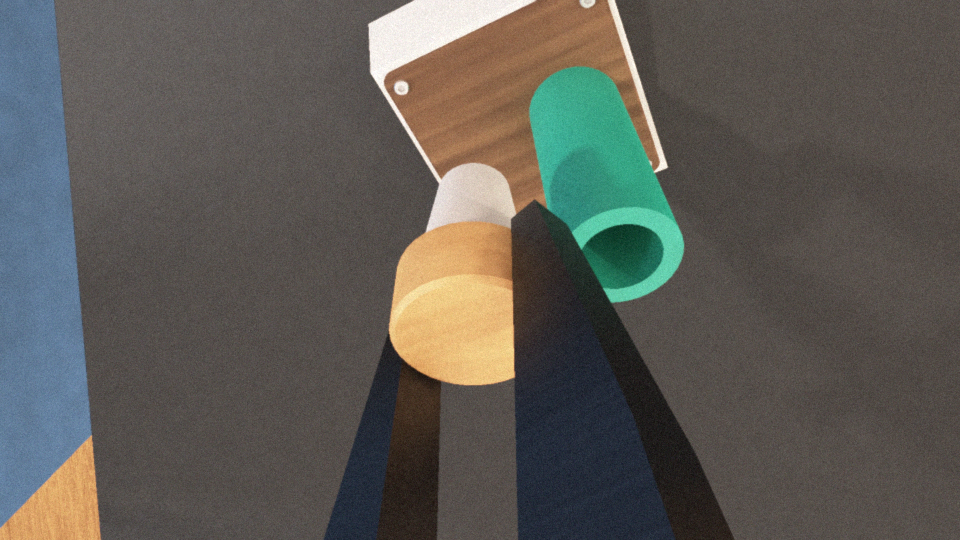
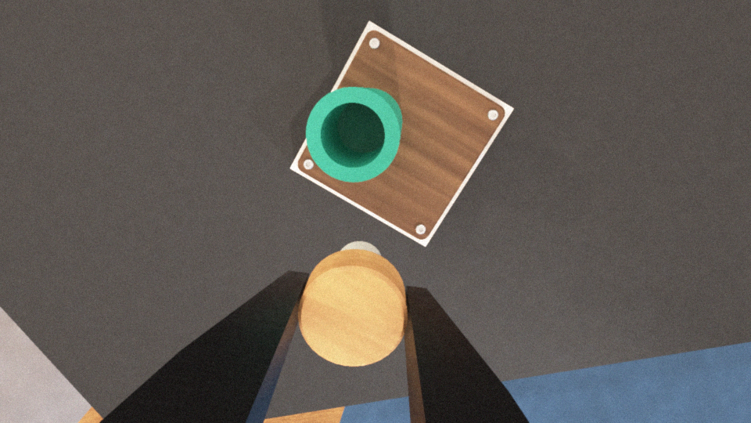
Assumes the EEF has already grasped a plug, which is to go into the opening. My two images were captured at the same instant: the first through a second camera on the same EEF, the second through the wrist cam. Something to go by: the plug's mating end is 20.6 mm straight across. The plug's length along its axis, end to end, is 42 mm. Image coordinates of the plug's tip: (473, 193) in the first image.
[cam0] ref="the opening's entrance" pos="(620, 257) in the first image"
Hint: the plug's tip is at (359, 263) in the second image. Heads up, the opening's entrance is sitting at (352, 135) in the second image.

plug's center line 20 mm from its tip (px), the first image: (473, 253)
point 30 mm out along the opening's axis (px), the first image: (649, 348)
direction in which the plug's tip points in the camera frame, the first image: [0.00, -0.69, 0.73]
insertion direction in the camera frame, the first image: [-0.04, -0.66, 0.75]
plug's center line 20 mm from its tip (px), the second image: (356, 286)
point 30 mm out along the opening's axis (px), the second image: (340, 145)
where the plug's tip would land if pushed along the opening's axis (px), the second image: (360, 260)
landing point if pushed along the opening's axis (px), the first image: (473, 184)
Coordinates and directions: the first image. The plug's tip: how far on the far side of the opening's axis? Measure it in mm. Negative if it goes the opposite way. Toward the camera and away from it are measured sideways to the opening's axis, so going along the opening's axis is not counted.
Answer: -30.4
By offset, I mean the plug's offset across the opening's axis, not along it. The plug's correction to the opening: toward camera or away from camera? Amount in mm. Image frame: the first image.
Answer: Away from camera, 30.4 mm.
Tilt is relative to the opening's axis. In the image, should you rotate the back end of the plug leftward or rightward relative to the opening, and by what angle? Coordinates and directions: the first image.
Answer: Rightward, 2°
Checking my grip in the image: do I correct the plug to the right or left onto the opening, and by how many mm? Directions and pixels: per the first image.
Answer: Right, 30.7 mm
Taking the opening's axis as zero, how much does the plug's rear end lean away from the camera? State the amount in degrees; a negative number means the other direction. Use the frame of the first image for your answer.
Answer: 1
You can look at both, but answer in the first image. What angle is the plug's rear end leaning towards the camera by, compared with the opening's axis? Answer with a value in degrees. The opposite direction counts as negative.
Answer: -1
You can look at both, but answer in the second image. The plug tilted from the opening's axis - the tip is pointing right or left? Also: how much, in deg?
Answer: 3 degrees left
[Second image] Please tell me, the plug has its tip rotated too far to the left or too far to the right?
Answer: Too far to the left.
